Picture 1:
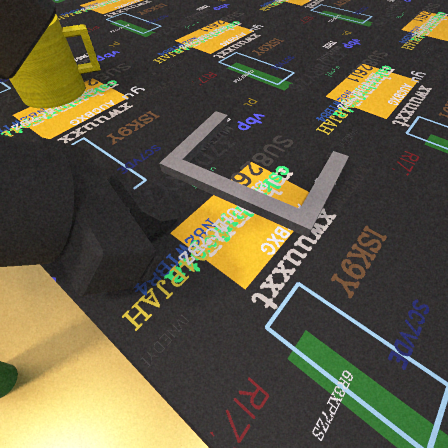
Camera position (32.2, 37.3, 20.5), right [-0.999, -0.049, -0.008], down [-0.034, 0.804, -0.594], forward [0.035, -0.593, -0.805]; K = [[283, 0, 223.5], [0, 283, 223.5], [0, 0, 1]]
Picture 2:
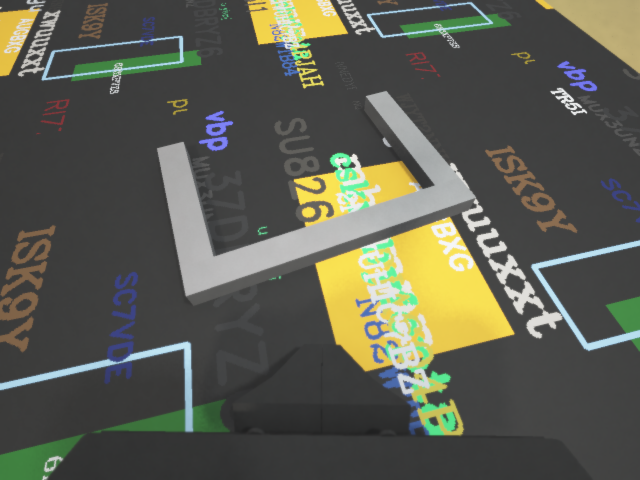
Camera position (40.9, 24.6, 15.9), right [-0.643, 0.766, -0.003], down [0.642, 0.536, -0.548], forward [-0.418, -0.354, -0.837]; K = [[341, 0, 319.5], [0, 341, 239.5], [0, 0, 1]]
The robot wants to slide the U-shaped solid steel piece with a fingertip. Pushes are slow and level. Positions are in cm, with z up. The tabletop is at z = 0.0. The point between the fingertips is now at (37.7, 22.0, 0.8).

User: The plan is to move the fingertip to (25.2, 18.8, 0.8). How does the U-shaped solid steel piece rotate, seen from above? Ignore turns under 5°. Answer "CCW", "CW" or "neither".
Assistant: CCW

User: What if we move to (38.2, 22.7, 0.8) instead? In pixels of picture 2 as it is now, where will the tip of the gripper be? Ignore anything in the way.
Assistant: (326, 369)

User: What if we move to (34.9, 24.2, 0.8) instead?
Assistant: (400, 332)
